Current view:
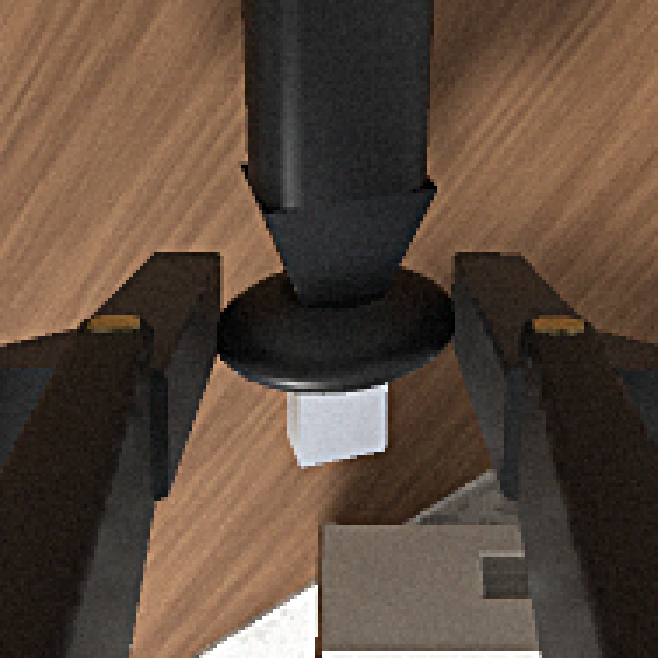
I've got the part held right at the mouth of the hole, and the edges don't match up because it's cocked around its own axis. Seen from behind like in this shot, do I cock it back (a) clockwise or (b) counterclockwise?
a

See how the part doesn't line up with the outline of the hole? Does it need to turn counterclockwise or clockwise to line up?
clockwise

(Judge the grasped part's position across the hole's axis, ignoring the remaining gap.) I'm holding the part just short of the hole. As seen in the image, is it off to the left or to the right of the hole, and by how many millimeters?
To the left, 28 mm

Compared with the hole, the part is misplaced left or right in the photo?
Left

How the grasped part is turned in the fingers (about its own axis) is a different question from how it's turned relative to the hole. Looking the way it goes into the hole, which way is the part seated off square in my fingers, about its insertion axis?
Counterclockwise

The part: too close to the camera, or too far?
Too close
